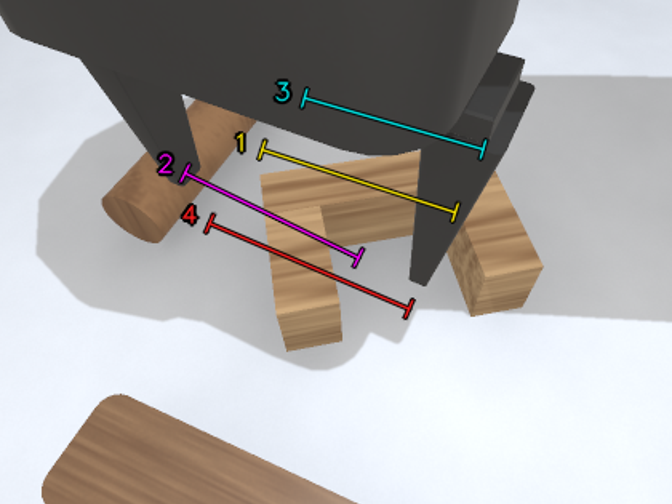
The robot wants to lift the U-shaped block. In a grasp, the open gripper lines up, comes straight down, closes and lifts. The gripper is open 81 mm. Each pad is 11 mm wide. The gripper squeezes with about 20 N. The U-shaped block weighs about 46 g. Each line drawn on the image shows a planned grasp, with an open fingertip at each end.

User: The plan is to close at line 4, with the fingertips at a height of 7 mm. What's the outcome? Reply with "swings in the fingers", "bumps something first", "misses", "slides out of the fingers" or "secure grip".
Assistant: secure grip
